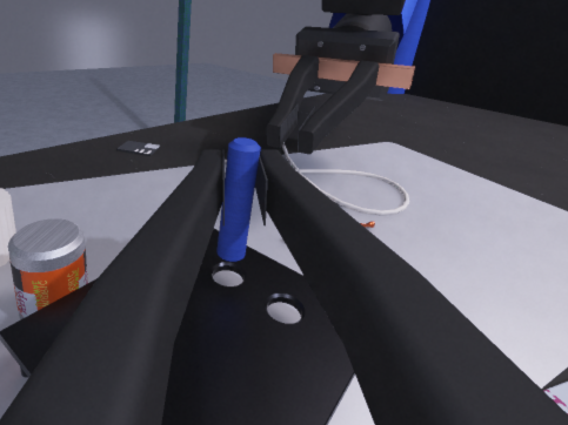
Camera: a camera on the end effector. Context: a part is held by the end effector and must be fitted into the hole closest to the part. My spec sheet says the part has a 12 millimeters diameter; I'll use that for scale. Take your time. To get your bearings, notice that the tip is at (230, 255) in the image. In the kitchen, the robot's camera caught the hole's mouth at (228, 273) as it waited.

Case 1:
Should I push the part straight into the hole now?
Yes. It's lined up and straight, so slide it straight in.

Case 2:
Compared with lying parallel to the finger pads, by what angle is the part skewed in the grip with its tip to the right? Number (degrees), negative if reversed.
-6

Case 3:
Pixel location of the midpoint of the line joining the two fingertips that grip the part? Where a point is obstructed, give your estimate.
(240, 168)

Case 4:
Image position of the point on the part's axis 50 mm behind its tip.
(244, 144)

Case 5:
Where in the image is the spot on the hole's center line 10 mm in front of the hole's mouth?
(230, 254)

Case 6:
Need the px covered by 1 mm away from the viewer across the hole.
1.5

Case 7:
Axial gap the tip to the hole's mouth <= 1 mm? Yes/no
no

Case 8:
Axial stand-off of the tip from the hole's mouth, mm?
9.6 mm

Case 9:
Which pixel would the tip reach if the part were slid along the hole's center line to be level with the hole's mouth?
(228, 274)

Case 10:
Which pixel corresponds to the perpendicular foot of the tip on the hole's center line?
(230, 255)
